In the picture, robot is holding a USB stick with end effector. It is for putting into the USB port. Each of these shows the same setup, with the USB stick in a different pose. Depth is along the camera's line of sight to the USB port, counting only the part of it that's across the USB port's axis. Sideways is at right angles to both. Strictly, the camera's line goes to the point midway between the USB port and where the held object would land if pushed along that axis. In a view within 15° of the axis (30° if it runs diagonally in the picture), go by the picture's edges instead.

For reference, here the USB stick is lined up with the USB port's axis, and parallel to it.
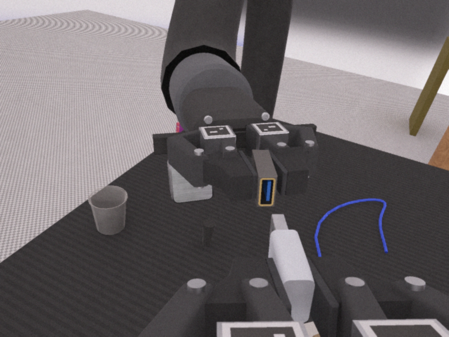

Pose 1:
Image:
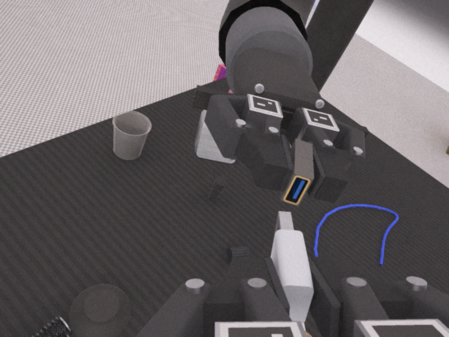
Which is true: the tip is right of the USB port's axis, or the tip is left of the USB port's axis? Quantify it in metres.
0.0048 m left
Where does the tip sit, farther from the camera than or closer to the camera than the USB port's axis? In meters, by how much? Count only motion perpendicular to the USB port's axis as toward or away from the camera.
0.0018 m farther
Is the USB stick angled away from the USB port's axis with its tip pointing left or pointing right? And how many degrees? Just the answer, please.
7.8° left
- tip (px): (282, 224)
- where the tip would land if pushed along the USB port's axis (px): (284, 193)
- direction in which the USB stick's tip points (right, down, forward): [0.05, -0.54, 0.84]

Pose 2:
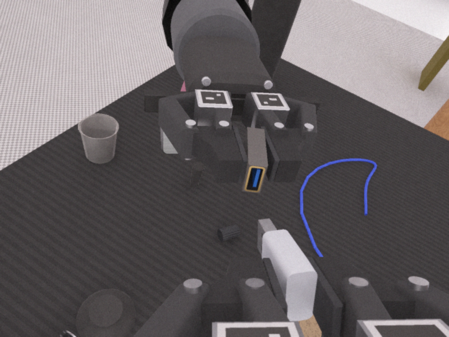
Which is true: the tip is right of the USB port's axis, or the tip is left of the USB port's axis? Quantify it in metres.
0.0022 m right
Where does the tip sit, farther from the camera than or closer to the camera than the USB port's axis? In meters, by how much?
0.0044 m farther
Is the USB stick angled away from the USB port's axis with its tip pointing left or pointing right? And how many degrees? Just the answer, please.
15.3° left
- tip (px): (263, 233)
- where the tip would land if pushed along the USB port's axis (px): (260, 186)
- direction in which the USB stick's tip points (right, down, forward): [-0.20, -0.36, 0.91]

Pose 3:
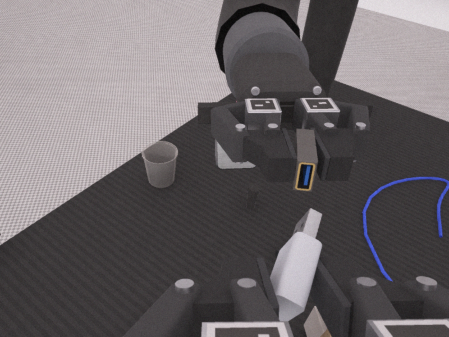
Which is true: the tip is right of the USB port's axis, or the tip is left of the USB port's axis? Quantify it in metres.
0.0004 m right
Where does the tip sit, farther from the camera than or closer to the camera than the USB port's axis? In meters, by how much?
0.0015 m closer
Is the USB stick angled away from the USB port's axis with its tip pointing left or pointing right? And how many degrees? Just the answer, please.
16.5° right
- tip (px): (308, 219)
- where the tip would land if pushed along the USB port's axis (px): (305, 173)
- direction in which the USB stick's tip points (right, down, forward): [0.39, -0.67, 0.63]

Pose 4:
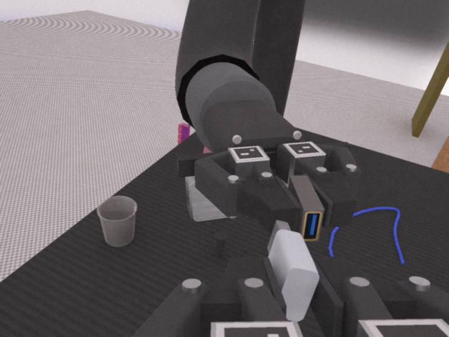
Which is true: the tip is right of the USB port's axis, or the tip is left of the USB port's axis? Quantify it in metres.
0.0133 m left
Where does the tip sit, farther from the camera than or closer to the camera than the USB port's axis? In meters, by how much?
0.0061 m closer
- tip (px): (277, 235)
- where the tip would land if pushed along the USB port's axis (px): (274, 224)
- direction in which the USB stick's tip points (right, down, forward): [-0.01, -0.31, 0.95]

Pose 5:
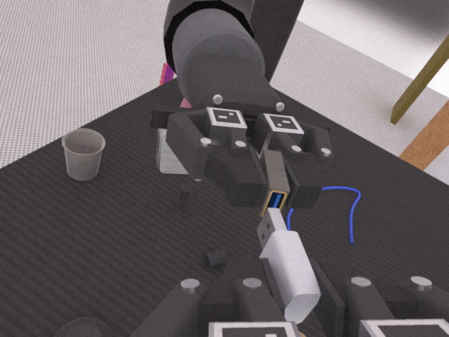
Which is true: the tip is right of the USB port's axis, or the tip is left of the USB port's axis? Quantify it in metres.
0.0032 m left
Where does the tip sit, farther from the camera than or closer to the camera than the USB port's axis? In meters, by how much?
0.0040 m closer
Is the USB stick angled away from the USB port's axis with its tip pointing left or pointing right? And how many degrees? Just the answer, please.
8.4° left
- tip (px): (267, 219)
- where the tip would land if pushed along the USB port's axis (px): (264, 198)
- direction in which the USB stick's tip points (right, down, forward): [-0.16, -0.64, 0.75]

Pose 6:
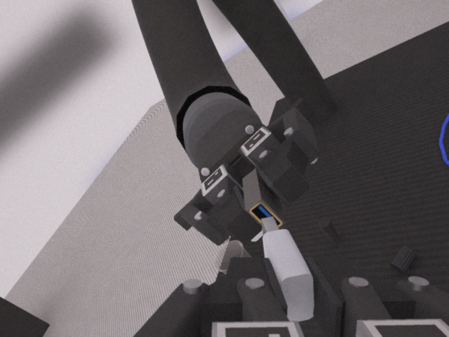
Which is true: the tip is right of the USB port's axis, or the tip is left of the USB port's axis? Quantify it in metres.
0.0000 m
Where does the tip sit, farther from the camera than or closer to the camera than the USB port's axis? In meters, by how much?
0.0001 m closer
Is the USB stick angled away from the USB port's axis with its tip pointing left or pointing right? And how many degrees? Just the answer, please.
7.8° left
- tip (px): (268, 231)
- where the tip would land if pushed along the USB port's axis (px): (265, 216)
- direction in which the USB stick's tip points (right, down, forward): [-0.13, -0.40, 0.91]

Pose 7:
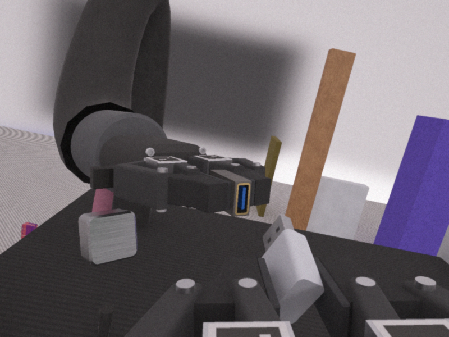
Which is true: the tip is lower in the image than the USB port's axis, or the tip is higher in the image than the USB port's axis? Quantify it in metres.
0.0033 m lower
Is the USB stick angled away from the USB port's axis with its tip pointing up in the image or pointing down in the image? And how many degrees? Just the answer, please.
26.1° up
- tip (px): (276, 227)
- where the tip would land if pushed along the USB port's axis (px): (241, 207)
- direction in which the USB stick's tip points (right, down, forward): [-0.03, -0.46, 0.89]
